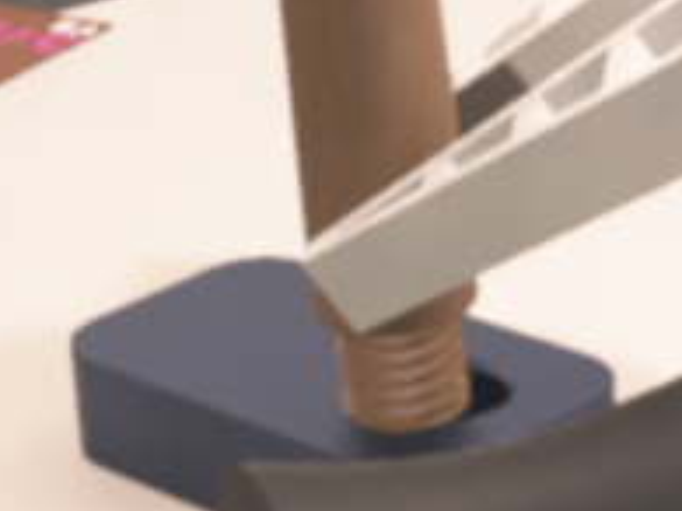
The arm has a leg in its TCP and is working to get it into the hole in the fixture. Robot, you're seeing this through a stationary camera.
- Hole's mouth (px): [440, 388]
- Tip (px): [407, 405]
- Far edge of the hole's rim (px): [438, 360]
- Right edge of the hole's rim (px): [510, 384]
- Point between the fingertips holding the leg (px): [347, 245]
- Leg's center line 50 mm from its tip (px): [364, 39]
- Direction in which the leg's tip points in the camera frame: [0.18, 0.88, 0.45]
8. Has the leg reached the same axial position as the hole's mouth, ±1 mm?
Yes
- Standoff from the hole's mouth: 1 mm
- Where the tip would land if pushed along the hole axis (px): [408, 410]
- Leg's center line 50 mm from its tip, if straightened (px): [383, 29]
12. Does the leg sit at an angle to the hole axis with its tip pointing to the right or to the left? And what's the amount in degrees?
Right, 3°
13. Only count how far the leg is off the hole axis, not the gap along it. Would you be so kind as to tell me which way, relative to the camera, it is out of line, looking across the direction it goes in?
Toward the camera
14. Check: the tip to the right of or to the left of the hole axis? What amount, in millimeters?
Left, 4 mm
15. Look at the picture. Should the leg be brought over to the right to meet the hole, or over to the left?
right
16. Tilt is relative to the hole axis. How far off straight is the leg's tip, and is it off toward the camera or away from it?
3°, away from the camera
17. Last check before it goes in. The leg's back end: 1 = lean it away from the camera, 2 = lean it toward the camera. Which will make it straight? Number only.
1
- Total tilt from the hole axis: 4°
